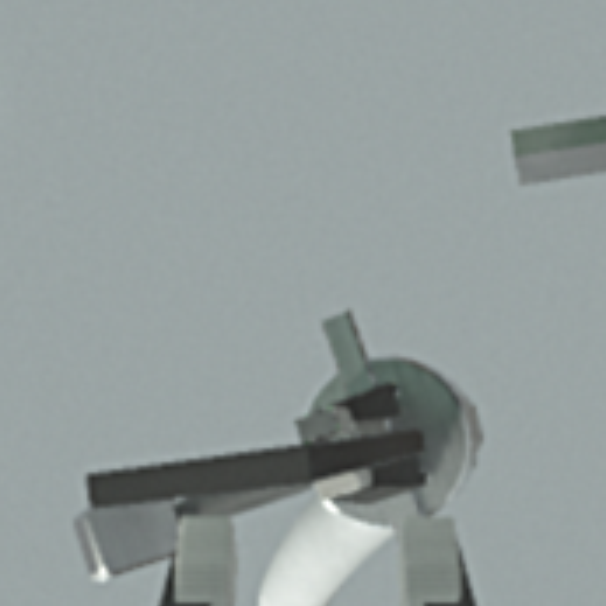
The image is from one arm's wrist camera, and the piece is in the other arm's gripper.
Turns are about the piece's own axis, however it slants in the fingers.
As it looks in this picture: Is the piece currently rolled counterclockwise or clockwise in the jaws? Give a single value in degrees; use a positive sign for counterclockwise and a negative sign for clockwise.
-12
